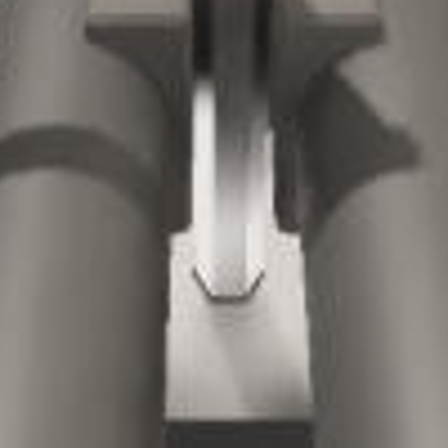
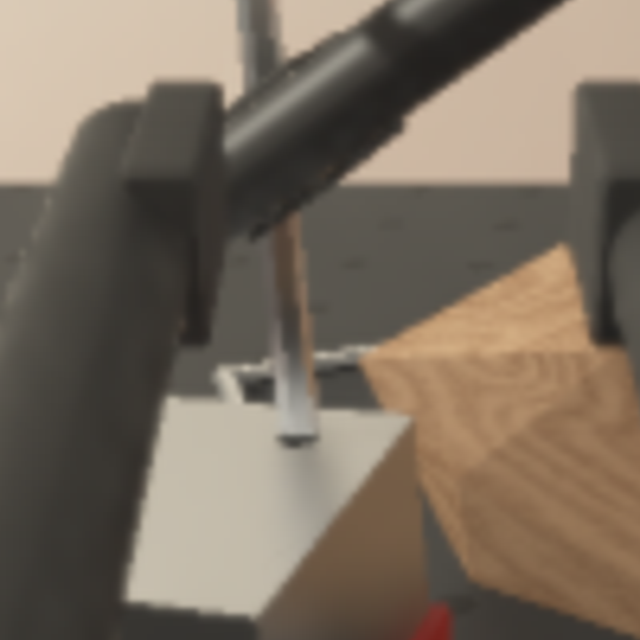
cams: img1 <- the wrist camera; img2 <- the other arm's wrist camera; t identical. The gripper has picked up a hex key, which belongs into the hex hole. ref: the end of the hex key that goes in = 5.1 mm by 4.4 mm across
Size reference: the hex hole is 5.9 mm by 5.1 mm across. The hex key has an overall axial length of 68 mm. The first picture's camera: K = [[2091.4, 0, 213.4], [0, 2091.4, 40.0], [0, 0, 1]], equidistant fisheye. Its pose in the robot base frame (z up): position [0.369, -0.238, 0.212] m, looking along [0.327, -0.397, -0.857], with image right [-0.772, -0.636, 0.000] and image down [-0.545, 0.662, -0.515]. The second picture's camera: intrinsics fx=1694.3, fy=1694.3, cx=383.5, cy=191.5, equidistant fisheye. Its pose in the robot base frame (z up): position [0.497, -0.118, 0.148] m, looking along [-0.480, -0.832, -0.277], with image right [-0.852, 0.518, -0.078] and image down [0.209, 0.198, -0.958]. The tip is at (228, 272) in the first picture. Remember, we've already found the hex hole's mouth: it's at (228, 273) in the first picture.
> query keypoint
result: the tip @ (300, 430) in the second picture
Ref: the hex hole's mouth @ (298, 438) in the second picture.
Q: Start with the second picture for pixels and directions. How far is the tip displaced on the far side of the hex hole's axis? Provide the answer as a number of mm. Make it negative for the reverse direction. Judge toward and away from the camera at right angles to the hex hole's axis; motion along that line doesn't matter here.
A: 0
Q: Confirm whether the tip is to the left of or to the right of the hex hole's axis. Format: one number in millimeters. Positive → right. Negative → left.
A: 0
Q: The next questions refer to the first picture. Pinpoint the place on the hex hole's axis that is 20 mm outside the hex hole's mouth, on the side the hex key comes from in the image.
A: (230, 155)
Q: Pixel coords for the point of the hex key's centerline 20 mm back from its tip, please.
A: (230, 152)
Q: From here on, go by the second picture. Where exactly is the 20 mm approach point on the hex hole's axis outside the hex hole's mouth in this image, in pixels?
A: (282, 288)
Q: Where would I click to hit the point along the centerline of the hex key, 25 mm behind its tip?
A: (280, 240)
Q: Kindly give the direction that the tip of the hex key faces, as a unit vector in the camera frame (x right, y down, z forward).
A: [0.08, 0.96, 0.28]
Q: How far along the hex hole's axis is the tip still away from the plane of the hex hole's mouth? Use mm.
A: 1 mm
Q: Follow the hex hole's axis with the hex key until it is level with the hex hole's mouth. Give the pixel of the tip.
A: (300, 438)
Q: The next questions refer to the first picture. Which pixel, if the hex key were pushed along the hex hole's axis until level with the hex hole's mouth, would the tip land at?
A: (228, 277)
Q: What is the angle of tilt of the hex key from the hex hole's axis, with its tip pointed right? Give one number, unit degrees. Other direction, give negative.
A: 0.0
